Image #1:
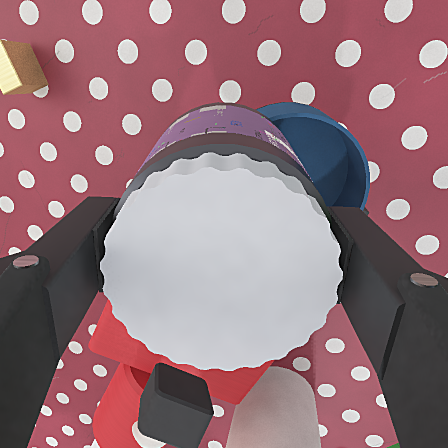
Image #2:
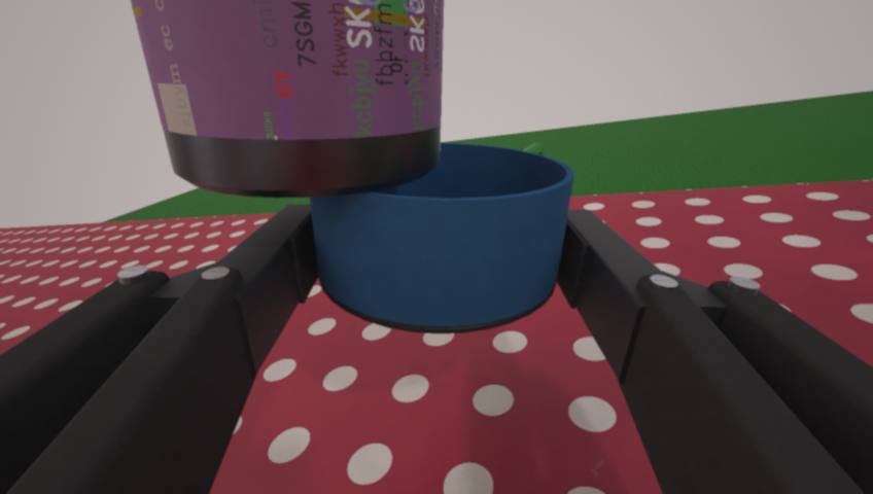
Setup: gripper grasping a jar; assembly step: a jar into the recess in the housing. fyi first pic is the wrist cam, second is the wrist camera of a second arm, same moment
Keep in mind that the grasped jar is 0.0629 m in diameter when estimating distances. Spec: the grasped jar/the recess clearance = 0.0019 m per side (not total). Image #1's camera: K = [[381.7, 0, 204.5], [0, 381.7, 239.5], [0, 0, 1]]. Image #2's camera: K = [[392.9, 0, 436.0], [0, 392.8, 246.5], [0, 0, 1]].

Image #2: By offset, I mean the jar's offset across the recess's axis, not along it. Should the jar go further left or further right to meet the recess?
right

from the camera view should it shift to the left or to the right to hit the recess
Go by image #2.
to the right

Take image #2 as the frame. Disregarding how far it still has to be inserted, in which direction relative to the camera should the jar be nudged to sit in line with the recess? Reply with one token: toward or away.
away

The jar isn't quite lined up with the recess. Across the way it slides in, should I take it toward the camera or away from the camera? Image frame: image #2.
away
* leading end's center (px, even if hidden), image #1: [221, 175]
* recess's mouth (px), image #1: [290, 192]
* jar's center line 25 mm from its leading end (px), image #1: [221, 195]
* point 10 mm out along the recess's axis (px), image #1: [294, 200]
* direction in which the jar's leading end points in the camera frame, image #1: [0.05, -0.46, 0.88]
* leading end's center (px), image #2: [318, 165]
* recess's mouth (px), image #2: [440, 162]
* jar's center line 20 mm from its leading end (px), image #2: [309, 80]
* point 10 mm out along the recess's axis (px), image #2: [441, 124]
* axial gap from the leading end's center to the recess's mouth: 0 mm
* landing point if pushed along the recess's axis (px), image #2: [318, 165]
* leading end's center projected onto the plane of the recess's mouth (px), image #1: [221, 175]
